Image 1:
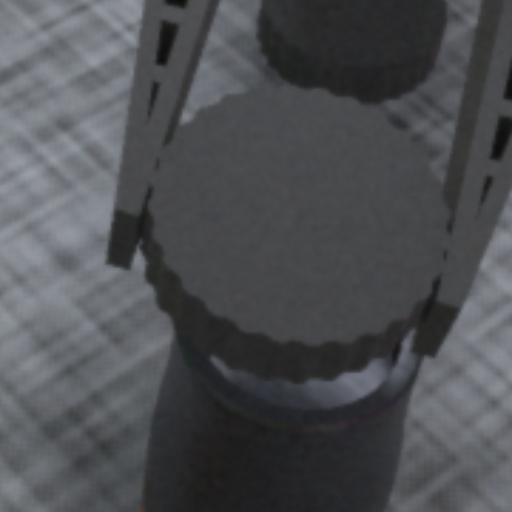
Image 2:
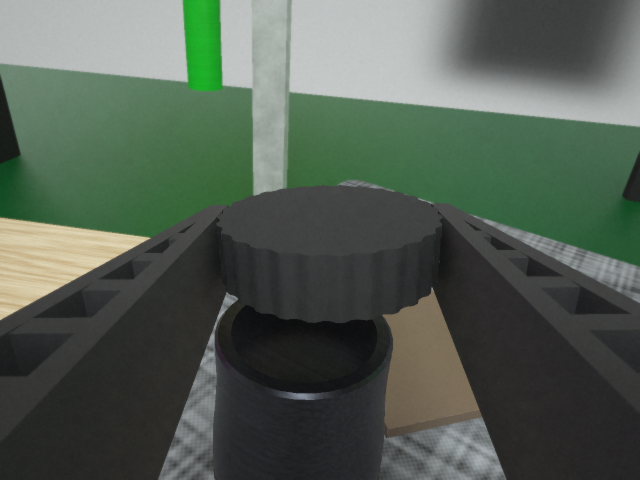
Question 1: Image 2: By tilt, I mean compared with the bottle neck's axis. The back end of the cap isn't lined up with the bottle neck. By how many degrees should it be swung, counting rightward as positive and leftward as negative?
+4.5°

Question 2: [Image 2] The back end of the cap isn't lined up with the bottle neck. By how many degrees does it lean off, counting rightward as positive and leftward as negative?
-4.5°

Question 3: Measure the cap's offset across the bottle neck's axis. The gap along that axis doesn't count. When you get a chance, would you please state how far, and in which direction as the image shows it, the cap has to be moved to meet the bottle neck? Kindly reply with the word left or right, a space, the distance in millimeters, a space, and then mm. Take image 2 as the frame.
left 5 mm

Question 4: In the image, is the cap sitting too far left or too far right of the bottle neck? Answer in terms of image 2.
Right

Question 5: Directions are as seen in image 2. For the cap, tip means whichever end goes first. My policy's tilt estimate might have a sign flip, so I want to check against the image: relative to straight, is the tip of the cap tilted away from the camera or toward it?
The tip is tilted toward the camera.
